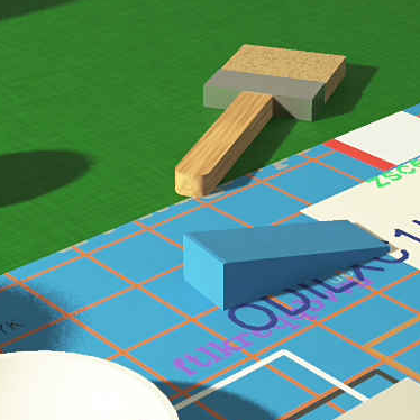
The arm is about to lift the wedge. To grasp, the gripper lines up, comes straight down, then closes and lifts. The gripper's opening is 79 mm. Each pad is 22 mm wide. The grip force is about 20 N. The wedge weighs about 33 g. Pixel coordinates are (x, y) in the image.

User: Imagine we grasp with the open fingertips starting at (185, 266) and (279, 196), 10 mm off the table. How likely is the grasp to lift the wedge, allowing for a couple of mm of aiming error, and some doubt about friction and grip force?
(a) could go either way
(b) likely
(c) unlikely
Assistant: c
